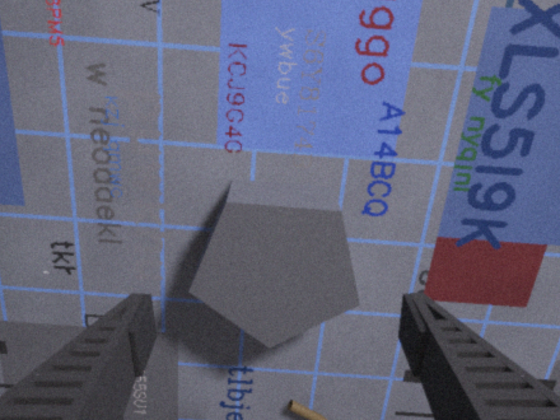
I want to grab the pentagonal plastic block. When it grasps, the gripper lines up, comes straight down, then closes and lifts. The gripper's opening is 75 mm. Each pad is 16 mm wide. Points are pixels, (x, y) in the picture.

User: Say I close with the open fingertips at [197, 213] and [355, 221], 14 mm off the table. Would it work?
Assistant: Yes
